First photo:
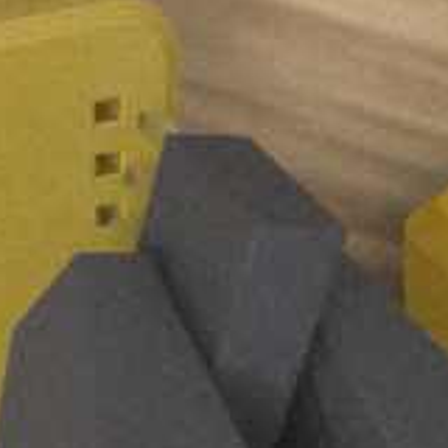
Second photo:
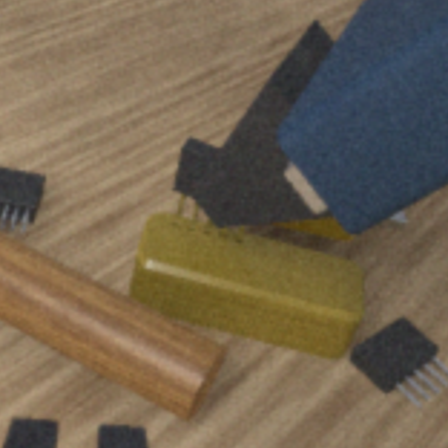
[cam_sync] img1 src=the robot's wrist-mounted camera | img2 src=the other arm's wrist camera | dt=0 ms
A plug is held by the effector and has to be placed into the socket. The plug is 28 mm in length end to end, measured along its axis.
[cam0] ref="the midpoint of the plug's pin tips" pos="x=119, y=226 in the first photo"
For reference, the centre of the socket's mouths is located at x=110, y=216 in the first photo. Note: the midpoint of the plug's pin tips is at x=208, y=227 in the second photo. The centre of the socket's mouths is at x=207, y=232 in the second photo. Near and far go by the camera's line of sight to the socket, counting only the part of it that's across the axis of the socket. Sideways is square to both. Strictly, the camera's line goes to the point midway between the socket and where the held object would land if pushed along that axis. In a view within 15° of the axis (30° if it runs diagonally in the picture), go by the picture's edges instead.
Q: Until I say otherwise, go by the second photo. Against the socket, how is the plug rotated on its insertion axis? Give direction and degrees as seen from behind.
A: Clockwise 14°
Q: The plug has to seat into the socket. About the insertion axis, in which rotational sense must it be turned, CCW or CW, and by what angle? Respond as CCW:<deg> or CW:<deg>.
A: CCW:14
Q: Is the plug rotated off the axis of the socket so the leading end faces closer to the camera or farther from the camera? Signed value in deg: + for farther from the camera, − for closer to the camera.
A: 3
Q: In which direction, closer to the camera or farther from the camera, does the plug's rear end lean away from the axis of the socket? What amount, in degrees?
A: 3° closer
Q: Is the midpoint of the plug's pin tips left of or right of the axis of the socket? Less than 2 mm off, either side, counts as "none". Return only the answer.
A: none
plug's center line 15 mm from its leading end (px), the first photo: x=184, y=309
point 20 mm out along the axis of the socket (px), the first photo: x=210, y=326
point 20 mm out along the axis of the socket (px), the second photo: x=220, y=181
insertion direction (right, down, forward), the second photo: [-0.09, 0.72, 0.69]
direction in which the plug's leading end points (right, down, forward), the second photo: [-0.08, 0.69, 0.72]
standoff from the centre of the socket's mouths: 2.0 mm
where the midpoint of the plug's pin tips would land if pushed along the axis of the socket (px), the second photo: x=207, y=232
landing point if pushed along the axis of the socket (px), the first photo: x=110, y=216
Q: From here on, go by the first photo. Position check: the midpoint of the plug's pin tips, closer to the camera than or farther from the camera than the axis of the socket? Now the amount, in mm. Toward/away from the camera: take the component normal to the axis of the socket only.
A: 0.0 mm
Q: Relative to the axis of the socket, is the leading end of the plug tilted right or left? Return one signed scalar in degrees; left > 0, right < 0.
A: -2
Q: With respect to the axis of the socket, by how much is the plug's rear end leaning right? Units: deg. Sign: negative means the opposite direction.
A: -2
